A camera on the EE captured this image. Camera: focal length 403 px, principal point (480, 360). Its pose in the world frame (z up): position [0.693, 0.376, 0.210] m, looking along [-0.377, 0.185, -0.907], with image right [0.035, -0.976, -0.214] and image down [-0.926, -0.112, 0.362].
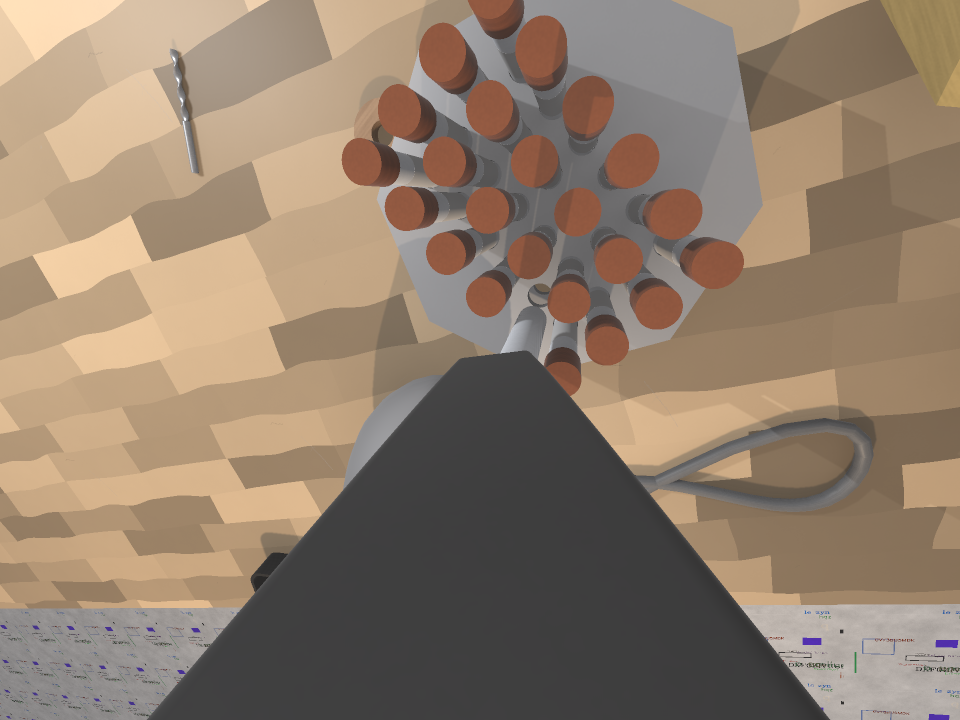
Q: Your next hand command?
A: It's lined up and straight, so guide it straight in.

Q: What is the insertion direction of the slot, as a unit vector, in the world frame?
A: [0.00, 0.00, -1.00]

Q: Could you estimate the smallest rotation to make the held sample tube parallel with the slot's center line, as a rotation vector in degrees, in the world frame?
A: [0, 0, 0]

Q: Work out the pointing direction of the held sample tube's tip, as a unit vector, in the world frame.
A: [0.00, 0.00, -1.00]
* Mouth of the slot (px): (540, 295)
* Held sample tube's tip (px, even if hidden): (532, 319)
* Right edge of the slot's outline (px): (552, 296)
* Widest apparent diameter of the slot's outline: 25 px
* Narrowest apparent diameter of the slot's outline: 24 px
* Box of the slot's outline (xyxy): [527, 283, 552, 307]
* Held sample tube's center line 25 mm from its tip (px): (523, 344)
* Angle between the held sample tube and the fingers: 9°
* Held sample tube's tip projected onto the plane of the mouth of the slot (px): (540, 295)
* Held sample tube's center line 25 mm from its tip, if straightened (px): (523, 343)
